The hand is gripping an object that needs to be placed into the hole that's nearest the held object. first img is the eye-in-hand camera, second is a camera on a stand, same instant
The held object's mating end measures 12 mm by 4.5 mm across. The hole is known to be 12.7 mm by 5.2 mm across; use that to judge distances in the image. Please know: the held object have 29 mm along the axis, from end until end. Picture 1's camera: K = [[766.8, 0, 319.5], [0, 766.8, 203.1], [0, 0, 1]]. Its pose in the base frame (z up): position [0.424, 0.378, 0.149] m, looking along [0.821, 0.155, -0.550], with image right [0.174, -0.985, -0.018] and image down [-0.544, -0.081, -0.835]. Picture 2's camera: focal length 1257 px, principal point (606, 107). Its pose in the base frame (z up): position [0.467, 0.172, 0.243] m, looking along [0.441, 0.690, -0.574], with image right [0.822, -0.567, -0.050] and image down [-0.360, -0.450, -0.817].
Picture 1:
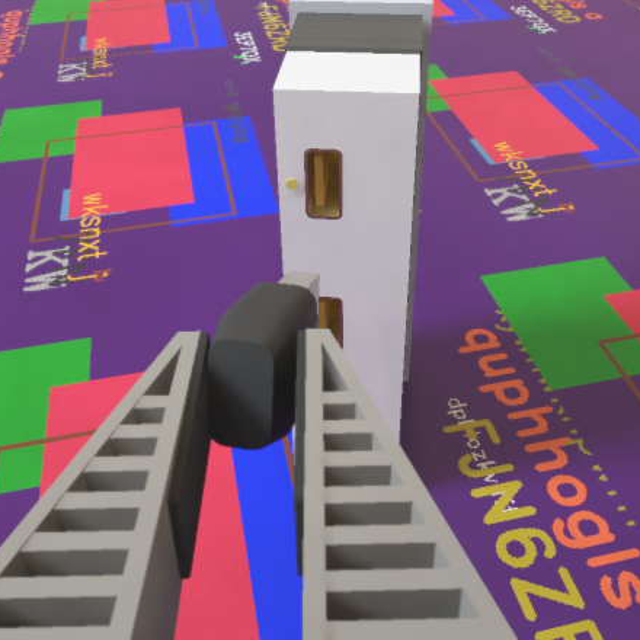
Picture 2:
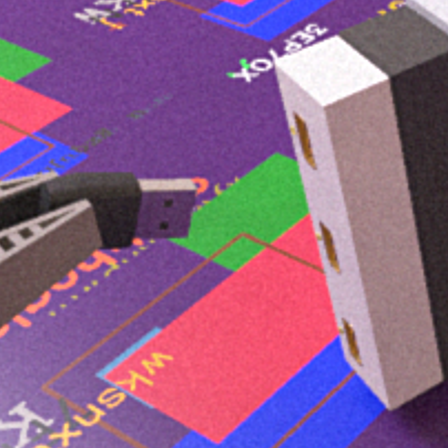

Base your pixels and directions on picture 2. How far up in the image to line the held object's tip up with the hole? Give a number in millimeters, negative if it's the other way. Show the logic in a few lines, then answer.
Tip at (190, 208), hole at (305, 141)
Gap along the axis ≈ 27.8 mm
Pushed straight in, it lands at (308, 155)
Its miss has a component of 14.1 px down in the image
Scale that way ≈ 4.51 px/mm
Offset = 14.1 / 4.51 = 3.1 mm
Final answer: +3.1
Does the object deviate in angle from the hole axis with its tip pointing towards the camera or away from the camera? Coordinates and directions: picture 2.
Away
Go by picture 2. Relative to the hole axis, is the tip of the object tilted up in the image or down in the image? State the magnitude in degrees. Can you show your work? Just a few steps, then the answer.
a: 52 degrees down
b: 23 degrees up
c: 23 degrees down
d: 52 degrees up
Tip at (190, 208)
20 mm back along its center line: (91, 211)
If it were straight, that would be at (97, 250)
The difference has a component of 38.0 px up in the image
At about 4.93 px/mm, that's 38.0 / 4.93 = 7.7 mm
Its back end leans asin(7.7 / 20) = 23° that way, so its tip points down in the image
Final answer: c
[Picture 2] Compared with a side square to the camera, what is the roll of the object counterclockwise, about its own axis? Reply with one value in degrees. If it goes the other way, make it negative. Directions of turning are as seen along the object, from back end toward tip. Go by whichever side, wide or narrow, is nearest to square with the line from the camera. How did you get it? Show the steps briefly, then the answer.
Across its tip, its midline runs from (185, 232) to (195, 183)
Square to the camera, that would run from (190, 236) to (189, 180)
So it's rolled about 30° clockwise
Final answer: -30
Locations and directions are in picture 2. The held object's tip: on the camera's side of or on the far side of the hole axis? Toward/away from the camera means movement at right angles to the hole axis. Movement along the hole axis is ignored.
Far side
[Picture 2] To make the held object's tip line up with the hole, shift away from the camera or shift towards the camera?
Towards
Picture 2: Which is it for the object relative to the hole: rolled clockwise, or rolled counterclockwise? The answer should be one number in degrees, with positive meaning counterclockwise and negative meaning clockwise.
0
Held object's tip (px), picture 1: (302, 313)
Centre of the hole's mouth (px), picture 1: (323, 184)
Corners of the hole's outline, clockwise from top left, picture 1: (307, 151), (338, 152), (339, 216), (309, 215)
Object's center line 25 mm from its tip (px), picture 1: (251, 380)
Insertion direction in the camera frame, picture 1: [0.11, -0.55, 0.83]
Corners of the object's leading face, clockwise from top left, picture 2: (191, 178), (198, 188), (188, 238), (182, 227)
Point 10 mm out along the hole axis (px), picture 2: (263, 159)
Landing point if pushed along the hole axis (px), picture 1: (323, 204)
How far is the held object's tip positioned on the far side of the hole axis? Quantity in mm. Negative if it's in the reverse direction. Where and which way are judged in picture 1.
+3.9
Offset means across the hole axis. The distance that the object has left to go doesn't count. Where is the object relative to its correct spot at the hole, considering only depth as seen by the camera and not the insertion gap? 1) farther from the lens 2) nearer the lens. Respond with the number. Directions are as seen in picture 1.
1
